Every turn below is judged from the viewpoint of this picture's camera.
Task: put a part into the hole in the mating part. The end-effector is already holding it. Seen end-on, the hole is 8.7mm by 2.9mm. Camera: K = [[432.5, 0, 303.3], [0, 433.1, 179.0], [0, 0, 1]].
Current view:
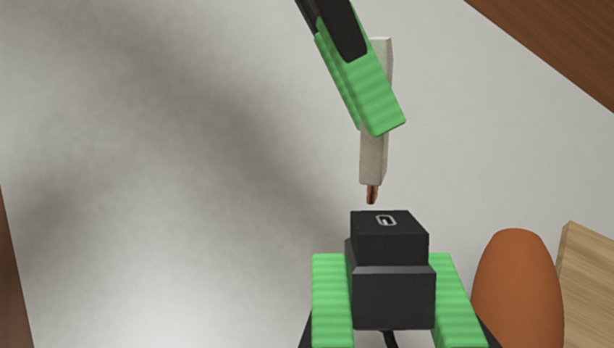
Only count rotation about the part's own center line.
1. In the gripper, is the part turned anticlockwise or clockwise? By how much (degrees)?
18.2° clockwise
